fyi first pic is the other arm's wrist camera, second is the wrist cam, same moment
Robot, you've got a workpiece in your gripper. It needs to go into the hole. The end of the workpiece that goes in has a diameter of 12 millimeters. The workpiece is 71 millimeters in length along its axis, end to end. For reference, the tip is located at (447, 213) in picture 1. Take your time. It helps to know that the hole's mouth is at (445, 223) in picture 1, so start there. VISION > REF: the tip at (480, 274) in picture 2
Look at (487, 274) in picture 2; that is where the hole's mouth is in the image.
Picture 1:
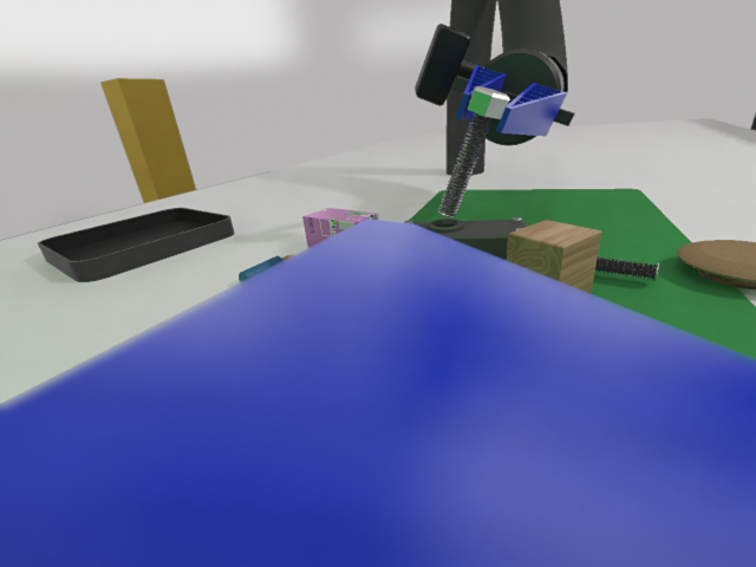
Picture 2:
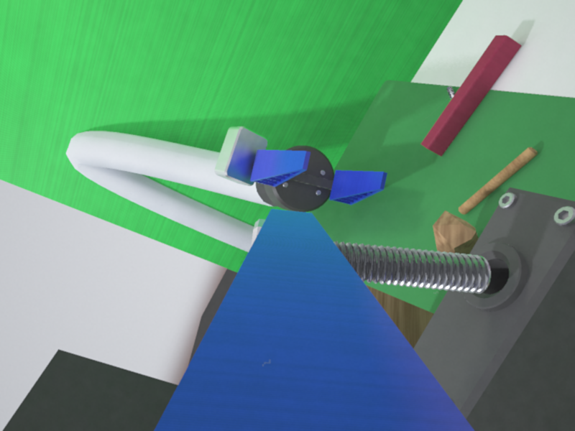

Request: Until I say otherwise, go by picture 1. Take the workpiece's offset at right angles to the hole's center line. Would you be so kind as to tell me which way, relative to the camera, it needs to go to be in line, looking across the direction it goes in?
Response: Toward the camera

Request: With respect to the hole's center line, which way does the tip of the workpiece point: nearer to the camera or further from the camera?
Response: further

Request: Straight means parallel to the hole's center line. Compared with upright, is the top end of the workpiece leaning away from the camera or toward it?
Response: toward

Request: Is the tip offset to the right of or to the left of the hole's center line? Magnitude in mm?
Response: 1.0 mm right

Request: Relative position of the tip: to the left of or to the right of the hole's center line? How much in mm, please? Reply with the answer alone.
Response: 1.0 mm right

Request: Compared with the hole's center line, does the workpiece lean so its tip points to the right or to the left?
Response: left
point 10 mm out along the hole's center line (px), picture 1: (445, 207)
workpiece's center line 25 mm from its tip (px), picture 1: (460, 175)
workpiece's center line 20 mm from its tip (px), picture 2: (417, 268)
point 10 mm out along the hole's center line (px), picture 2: (463, 262)
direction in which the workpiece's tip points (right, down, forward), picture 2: [0.99, 0.10, 0.05]
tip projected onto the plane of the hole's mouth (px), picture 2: (493, 280)
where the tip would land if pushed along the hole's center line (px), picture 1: (447, 221)

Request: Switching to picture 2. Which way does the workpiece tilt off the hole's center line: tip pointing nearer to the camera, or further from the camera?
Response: nearer

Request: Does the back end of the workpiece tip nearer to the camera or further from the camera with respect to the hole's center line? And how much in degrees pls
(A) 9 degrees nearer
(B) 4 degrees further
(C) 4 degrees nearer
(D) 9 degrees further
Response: D
